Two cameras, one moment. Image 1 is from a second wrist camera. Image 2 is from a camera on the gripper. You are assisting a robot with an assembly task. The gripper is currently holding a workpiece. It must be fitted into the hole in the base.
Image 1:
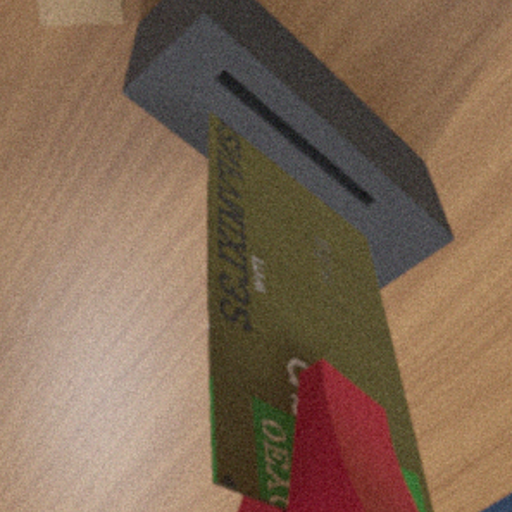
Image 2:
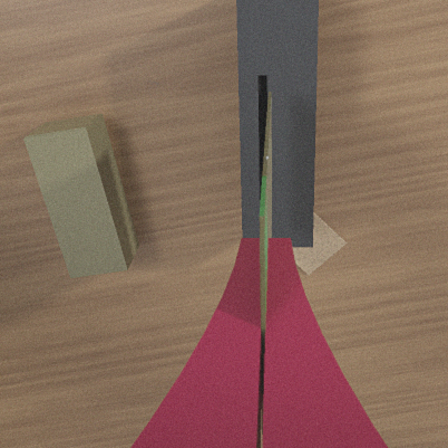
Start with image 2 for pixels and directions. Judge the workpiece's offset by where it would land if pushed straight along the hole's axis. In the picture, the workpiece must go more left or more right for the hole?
More left

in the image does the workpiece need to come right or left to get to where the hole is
left

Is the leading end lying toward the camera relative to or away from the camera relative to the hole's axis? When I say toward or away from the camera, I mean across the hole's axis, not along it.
away
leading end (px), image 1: (293, 179)
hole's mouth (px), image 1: (301, 143)
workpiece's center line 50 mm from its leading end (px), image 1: (319, 349)
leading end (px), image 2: (270, 166)
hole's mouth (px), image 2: (263, 149)
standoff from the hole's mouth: 12.9 mm
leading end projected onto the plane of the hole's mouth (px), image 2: (271, 152)
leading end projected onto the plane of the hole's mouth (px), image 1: (289, 147)
